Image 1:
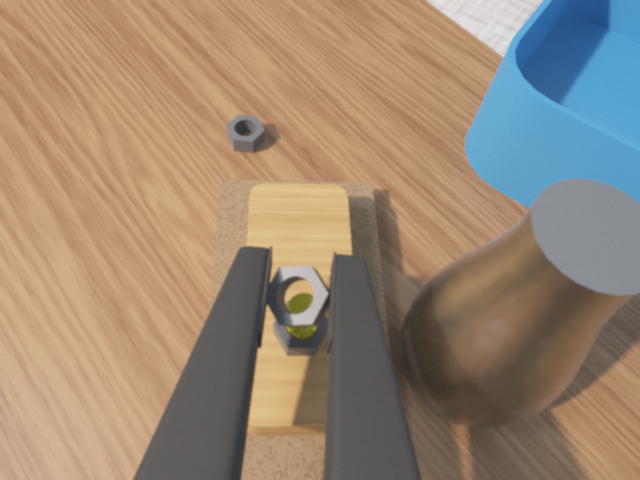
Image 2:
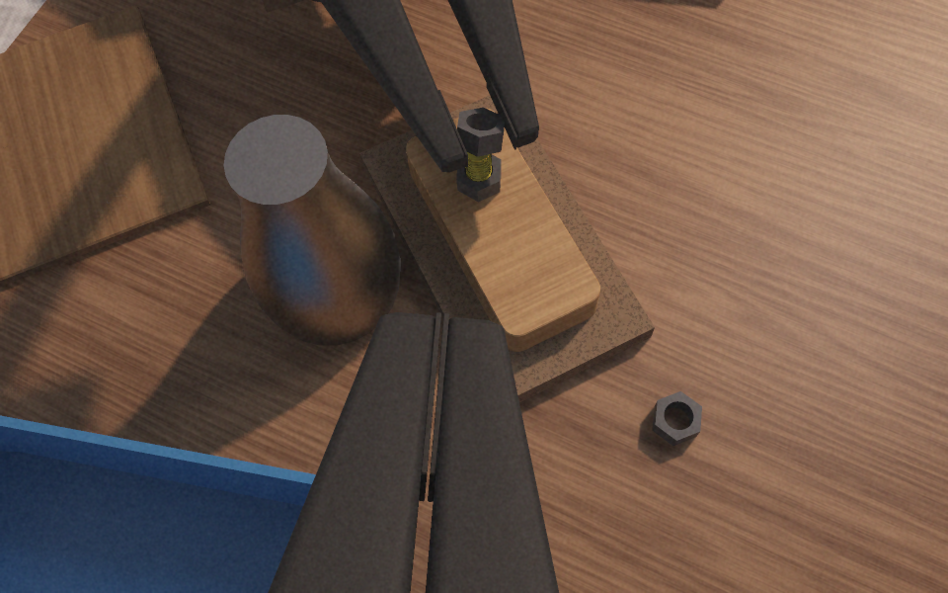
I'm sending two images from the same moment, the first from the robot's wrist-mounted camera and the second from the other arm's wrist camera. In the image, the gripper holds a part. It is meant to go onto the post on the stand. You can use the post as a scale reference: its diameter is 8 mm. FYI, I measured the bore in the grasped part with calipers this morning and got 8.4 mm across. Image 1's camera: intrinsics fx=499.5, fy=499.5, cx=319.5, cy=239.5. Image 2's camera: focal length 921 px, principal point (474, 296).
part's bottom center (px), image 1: (302, 298)
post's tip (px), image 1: (304, 306)
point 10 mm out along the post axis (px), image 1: (306, 289)
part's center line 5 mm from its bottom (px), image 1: (297, 296)
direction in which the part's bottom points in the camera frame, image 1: [0.21, 0.22, 0.95]
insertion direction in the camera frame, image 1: [-0.08, 0.51, 0.86]
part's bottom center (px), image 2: (479, 142)
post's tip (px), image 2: (477, 149)
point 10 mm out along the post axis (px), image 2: (475, 130)
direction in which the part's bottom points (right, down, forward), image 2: [-0.09, 0.71, 0.70]
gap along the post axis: 4.0 mm
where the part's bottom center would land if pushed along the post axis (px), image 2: (479, 149)
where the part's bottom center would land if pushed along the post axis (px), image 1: (301, 305)
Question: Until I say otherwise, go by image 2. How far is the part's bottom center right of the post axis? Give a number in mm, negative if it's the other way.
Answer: 0.7
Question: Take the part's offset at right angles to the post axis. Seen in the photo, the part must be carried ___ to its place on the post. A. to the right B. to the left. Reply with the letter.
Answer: B
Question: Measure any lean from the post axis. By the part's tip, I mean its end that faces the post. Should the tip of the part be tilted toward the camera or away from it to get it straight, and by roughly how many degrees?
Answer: Away from the camera, 23°
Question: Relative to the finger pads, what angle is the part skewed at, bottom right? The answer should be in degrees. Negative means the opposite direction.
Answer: -15
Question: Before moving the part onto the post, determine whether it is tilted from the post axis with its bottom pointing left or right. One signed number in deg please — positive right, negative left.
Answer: -9
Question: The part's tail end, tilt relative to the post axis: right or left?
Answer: right
